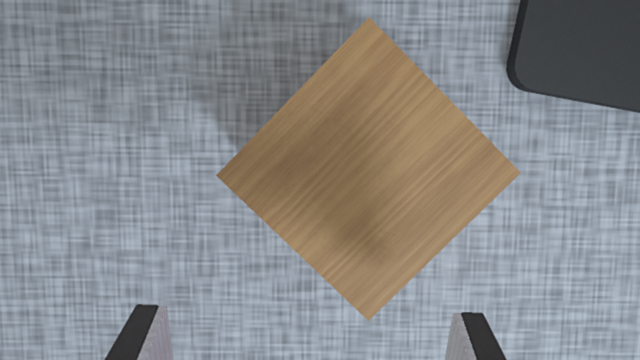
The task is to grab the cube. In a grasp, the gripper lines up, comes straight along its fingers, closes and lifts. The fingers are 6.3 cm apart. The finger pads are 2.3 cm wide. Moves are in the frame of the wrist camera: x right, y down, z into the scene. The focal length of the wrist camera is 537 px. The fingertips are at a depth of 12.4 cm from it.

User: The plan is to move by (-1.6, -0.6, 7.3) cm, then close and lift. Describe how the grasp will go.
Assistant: A finger hits the cube on the way in.
